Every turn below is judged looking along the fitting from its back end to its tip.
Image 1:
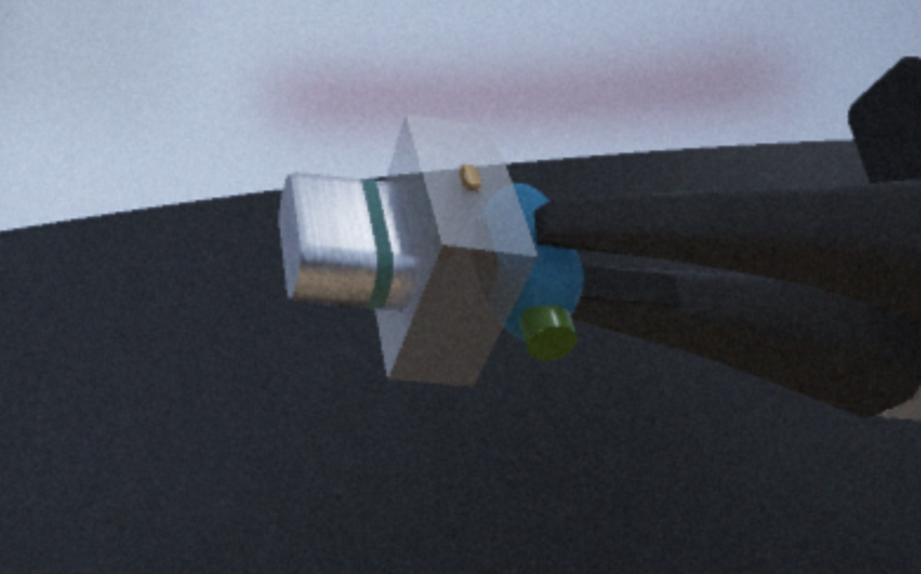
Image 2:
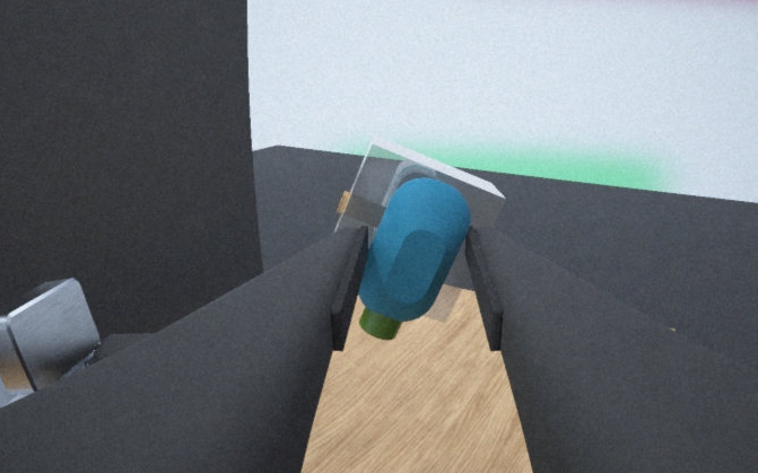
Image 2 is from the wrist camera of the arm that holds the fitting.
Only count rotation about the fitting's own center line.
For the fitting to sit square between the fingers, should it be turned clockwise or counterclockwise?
Counterclockwise

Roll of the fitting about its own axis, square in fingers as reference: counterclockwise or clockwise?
Clockwise
